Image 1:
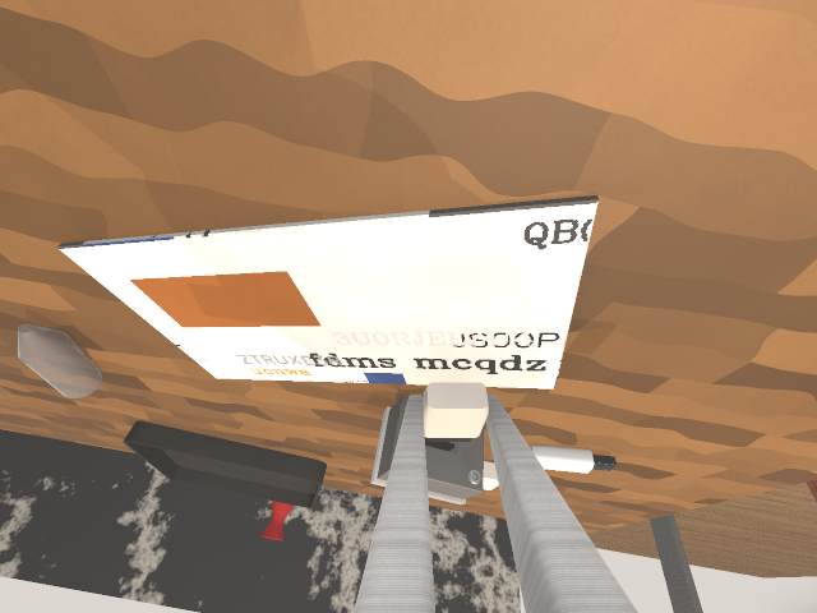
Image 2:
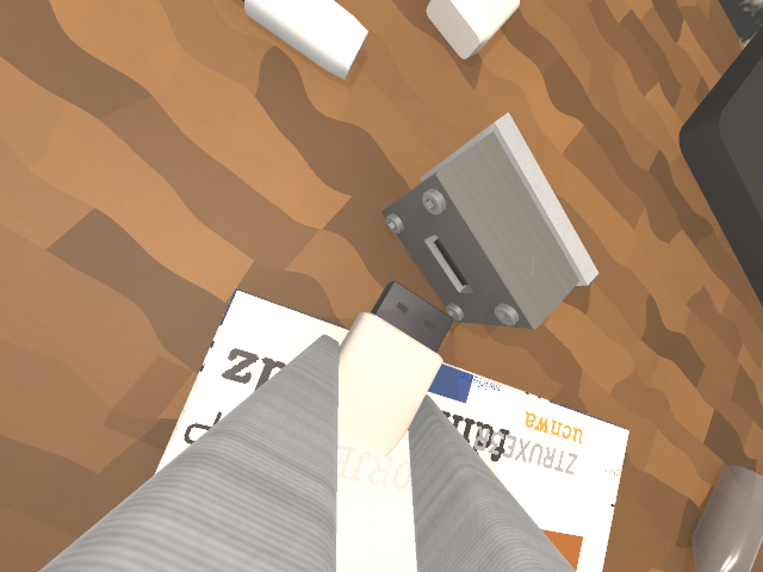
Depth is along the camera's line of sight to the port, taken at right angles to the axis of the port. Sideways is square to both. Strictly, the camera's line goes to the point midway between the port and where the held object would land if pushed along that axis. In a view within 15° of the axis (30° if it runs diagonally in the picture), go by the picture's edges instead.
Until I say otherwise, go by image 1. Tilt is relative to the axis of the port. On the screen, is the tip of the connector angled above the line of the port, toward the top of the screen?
No

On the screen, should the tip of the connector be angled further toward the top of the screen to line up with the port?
Yes

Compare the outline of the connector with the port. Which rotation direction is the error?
Counterclockwise

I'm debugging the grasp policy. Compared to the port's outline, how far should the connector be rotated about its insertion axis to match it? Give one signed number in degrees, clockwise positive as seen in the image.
8°

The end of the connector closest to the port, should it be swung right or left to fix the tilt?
It should be swung left.

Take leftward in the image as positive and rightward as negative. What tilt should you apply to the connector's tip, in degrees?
20°

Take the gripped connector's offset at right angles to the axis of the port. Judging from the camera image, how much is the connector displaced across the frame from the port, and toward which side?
2 mm toward the left

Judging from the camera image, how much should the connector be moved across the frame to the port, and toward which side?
2 mm toward the right
